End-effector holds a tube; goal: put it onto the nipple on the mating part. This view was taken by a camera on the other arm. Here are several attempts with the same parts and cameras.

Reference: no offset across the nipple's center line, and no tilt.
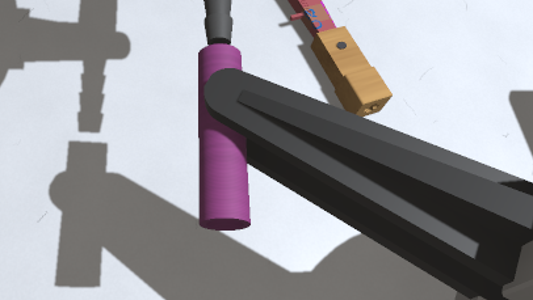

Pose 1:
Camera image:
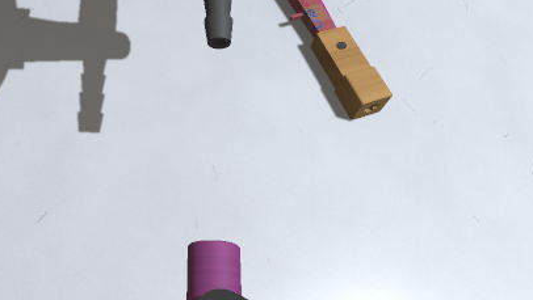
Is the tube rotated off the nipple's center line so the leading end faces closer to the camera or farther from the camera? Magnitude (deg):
1 degree farther
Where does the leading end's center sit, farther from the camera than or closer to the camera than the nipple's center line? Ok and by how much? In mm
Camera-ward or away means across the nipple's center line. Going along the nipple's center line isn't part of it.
0.2 mm farther
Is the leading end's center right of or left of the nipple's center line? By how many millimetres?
2.4 mm left
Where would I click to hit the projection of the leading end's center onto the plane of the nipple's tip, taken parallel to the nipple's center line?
[209, 43]

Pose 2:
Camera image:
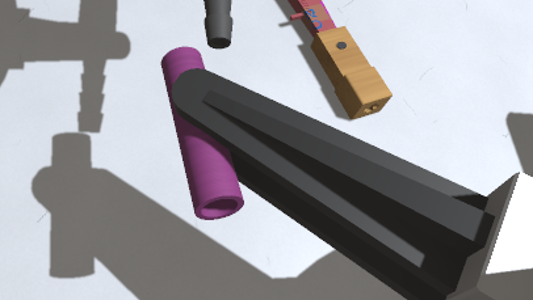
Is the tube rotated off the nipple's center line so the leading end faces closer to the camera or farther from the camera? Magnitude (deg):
10 degrees farther
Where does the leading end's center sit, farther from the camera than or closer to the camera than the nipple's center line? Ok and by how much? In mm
5.5 mm farther
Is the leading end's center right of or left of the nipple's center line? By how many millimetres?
9.6 mm left
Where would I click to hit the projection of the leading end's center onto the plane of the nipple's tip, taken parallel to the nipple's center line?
[181, 54]

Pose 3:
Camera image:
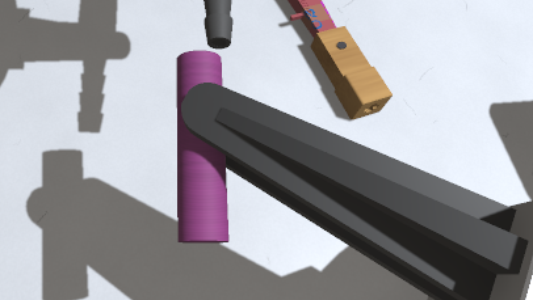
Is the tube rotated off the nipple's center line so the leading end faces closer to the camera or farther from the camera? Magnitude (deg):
9 degrees closer
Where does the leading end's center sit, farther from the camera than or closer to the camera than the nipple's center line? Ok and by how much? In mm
4.5 mm closer
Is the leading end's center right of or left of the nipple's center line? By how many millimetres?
4.9 mm left
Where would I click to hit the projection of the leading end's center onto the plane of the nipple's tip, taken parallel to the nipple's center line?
[198, 34]

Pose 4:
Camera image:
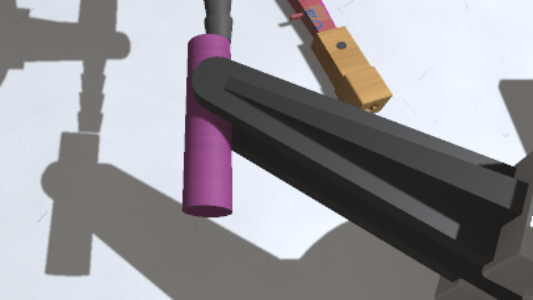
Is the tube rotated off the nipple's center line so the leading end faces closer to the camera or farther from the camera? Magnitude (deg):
1 degree closer
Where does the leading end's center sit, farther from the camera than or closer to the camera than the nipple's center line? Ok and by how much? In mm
0.4 mm closer
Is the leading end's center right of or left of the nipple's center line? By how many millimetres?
2.4 mm left
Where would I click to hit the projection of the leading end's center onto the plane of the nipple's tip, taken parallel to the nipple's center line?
[209, 42]

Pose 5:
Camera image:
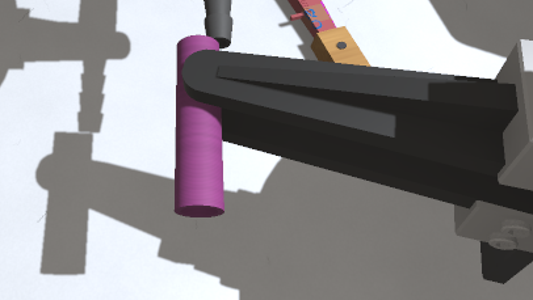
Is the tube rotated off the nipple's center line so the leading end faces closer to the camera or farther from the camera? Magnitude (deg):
1 degree closer
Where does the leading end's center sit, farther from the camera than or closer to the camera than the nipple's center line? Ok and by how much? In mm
0.3 mm farther
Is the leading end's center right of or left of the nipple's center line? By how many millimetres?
5.2 mm left
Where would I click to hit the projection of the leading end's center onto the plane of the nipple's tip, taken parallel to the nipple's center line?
[197, 44]

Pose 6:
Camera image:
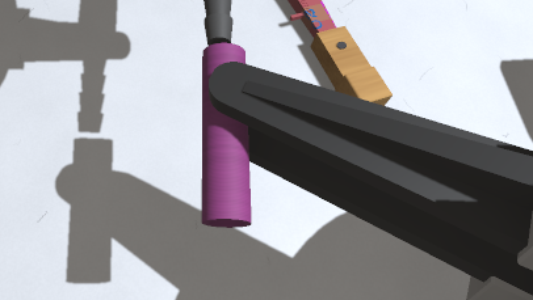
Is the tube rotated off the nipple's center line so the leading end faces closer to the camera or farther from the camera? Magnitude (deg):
4 degrees closer
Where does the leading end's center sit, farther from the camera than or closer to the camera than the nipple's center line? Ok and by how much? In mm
0.7 mm farther
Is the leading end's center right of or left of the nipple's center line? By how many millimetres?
1.1 mm right
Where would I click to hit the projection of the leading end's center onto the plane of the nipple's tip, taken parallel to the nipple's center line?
[223, 44]

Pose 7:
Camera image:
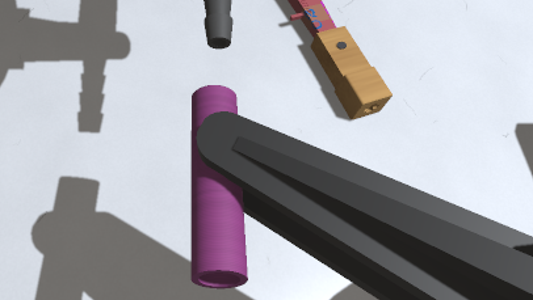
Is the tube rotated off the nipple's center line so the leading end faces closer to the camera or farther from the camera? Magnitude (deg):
8 degrees farther
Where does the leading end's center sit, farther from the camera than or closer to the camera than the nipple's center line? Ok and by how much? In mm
0.3 mm closer
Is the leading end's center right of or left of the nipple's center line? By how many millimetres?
1.6 mm left
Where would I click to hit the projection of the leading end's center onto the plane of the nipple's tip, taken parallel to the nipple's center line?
[212, 42]
